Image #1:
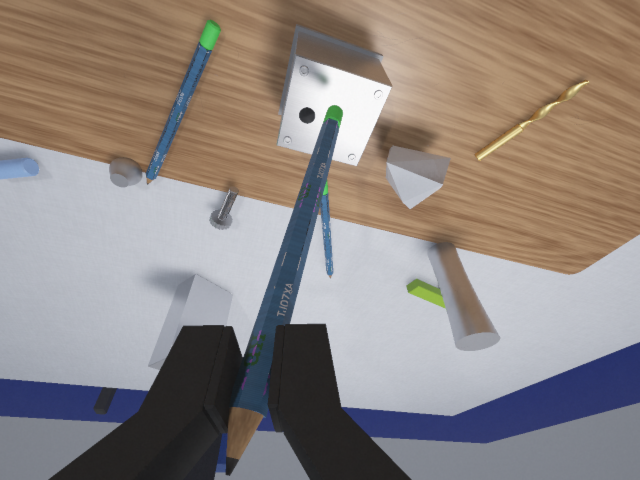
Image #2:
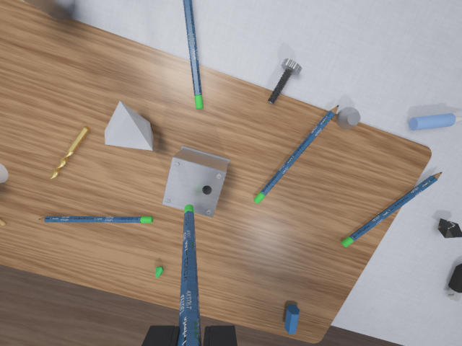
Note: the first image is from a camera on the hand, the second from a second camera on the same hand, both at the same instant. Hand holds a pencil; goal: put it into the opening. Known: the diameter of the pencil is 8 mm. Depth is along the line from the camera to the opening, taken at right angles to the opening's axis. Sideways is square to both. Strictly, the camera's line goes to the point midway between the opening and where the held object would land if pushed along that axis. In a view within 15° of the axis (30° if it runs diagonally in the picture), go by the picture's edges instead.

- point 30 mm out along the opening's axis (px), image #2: (202, 203)
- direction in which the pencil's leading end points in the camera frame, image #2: [-0.19, -0.23, 0.95]
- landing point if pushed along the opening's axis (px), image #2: (192, 199)
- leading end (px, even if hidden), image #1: (335, 112)
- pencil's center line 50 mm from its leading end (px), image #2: (189, 239)
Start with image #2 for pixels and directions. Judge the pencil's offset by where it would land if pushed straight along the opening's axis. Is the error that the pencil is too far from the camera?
Yes
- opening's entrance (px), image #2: (207, 190)
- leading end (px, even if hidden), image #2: (189, 208)
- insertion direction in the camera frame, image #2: [0.00, -0.28, 0.96]
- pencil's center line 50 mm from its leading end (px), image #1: (316, 177)
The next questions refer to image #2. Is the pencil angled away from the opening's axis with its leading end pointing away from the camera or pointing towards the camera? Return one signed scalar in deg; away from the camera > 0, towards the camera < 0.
6
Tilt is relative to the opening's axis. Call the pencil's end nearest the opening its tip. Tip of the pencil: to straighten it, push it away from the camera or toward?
Toward
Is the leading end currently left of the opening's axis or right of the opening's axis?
left
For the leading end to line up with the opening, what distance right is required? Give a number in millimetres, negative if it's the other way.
9.2
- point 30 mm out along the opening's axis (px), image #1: (306, 143)
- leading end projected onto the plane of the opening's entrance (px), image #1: (333, 96)
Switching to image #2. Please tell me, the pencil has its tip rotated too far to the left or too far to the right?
Too far to the left.
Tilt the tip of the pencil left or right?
Right
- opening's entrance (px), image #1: (307, 115)
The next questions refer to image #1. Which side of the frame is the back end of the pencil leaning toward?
Left
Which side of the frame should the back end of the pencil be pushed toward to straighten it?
Right
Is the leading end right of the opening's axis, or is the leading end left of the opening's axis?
right
